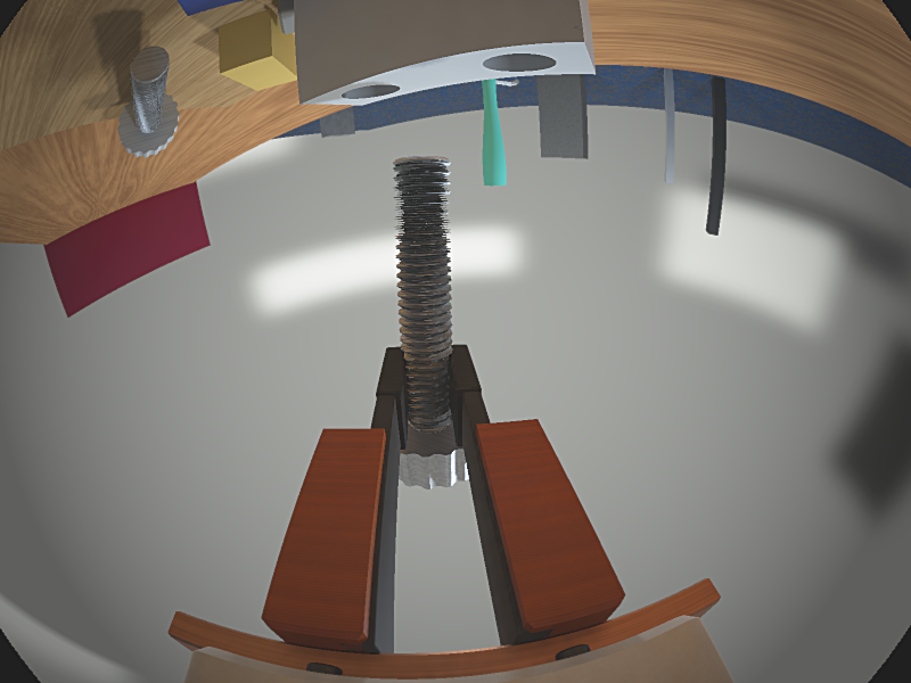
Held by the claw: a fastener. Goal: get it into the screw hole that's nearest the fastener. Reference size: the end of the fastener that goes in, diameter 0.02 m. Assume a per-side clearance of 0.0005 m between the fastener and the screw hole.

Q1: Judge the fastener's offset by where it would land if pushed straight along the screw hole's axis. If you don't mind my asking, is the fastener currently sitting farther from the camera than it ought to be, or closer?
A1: closer
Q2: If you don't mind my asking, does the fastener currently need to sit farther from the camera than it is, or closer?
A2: farther
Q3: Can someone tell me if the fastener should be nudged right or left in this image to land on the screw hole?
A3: It should be nudged left.
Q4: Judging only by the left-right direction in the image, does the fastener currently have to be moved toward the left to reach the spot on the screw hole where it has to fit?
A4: Yes
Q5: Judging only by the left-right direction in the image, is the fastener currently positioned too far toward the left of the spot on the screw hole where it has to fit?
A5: No
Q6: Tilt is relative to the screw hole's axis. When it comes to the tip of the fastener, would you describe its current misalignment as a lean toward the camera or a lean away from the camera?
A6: Away
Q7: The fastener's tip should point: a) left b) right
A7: a
